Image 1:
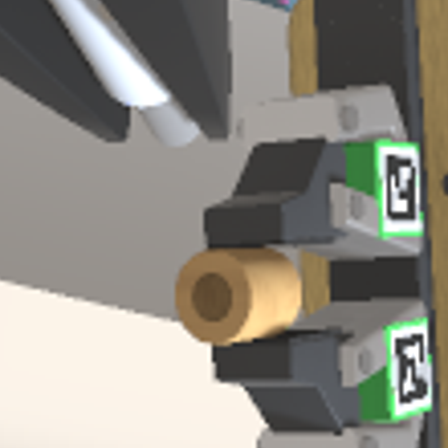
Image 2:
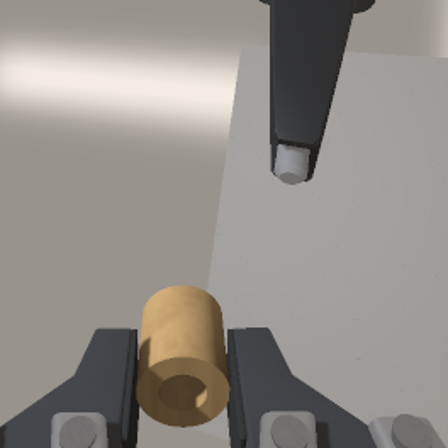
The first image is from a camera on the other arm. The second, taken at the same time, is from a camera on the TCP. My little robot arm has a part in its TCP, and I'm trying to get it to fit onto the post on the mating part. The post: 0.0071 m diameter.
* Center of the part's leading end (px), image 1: (211, 297)
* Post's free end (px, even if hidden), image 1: (177, 124)
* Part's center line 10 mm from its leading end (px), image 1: (247, 293)
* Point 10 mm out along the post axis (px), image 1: (191, 149)
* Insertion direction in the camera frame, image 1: [0.00, -0.22, -0.97]
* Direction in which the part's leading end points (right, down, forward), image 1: [-0.42, 0.06, -0.91]
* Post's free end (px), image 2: (289, 178)
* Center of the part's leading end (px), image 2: (182, 316)
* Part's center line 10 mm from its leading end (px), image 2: (182, 365)
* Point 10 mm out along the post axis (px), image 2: (284, 219)
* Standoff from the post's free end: 33 mm
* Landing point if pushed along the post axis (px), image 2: (218, 166)
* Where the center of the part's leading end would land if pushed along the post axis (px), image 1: (169, 242)
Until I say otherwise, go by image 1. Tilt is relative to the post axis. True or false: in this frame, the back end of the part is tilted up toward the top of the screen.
True
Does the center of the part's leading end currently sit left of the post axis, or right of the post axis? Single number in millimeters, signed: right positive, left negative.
0
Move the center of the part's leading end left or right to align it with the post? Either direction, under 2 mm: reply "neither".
neither
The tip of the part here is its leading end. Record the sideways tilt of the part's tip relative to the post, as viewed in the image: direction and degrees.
Left, 25°
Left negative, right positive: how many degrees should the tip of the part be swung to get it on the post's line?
25°
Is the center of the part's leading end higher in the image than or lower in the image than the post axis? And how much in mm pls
Lower, 16 mm
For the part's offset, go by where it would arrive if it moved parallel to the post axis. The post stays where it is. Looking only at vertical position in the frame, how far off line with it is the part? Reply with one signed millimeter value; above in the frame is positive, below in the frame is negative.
-16 mm
